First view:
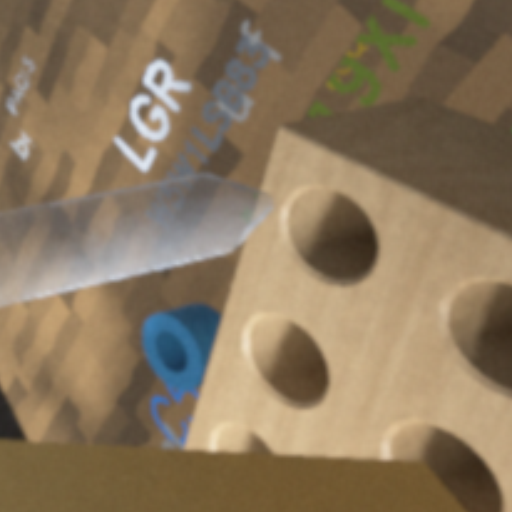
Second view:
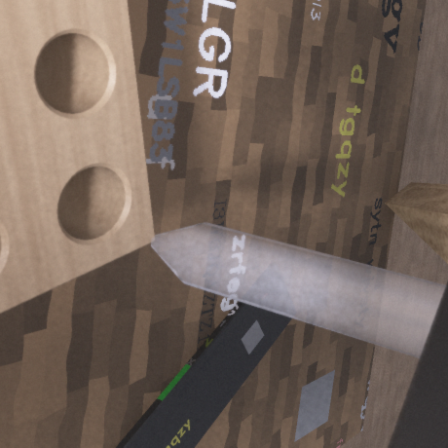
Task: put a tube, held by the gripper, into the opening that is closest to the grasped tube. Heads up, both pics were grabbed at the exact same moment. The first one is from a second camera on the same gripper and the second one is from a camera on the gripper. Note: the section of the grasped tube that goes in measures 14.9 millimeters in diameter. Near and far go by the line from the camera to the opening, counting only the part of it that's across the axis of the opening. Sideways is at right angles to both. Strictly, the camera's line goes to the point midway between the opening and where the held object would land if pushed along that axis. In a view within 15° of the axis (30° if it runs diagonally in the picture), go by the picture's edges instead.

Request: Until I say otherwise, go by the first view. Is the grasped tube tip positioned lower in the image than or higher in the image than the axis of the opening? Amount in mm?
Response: higher, 8.8 mm

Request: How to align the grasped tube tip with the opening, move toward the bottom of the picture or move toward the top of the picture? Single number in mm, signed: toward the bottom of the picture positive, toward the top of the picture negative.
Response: 8.8

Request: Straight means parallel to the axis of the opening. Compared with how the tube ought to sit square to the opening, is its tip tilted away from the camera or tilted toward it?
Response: Toward it

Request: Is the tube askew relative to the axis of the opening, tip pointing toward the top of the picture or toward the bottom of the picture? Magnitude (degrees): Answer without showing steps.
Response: down, 1°

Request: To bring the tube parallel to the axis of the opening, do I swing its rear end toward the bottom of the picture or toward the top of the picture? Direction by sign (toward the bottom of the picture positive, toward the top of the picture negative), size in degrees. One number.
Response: 1
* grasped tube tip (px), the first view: (265, 201)
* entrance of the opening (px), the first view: (326, 235)
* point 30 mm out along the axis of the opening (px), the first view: (213, 266)
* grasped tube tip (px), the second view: (156, 241)
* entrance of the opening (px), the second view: (96, 204)
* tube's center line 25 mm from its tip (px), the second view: (238, 265)
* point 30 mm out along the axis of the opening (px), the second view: (187, 232)
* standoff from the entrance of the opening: 14.4 mm
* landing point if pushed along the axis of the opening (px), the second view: (115, 228)
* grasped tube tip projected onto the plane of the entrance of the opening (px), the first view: (317, 188)

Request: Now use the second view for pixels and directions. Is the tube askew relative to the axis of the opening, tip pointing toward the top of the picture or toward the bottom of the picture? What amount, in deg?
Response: down, 1°
